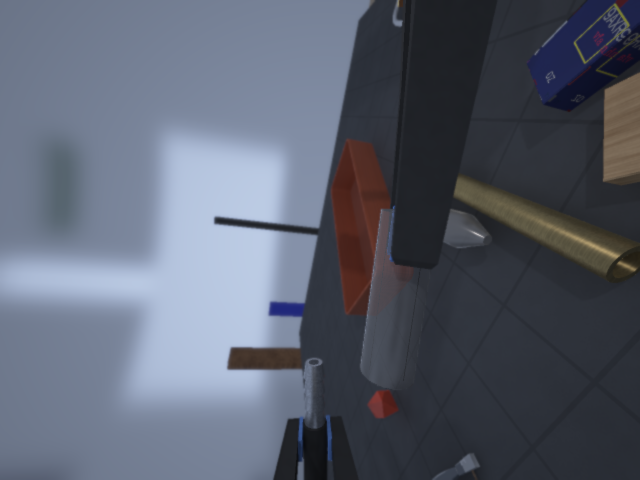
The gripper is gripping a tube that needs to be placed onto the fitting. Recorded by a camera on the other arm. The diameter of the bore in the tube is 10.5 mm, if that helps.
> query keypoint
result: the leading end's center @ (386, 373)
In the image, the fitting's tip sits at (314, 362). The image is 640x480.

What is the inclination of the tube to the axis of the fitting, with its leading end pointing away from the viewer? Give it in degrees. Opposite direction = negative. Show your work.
Leading end at (386, 373)
30 mm back along its center line: (400, 277)
If it were straight, that would be at (386, 275)
The difference has a component of 0.9 px toward the viewer
At about 0.88 px/mm, that's 0.9 / 0.88 = 1.0 mm
Its tail end leans asin(1.0 / 30) = 2° that way, so its leading end points away from the viewer
Final answer: 2
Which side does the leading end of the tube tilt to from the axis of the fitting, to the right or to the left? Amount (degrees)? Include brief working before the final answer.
Leading end at (386, 373)
30 mm back along its center line: (400, 277)
If it were straight, that would be at (386, 275)
The difference has a component of 13.1 px to the right
At about 3.42 px/mm, that's 13.1 / 3.42 = 3.8 mm
Its tail end leans asin(3.8 / 30) = 7° that way, so its leading end points to the left
Final answer: Left, 7°
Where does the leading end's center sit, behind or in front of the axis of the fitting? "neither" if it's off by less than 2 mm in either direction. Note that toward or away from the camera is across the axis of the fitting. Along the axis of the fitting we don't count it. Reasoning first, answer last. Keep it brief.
Leading end at (386, 373), fitting at (314, 362)
Gap along the axis ≈ 17.9 mm
Pushed straight on, it lands at (386, 430)
Its miss has a component of 62.9 px toward the viewer
Scale that way ≈ 1.55 px/mm
Offset = 62.9 / 1.55 = 40.6 mm
Final answer: In front
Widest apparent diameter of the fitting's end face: 17 px
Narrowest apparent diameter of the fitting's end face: 8 px
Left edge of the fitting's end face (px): (305, 361)
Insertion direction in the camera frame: [0.01, 1.00, 0.05]
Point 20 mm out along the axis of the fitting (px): (313, 320)
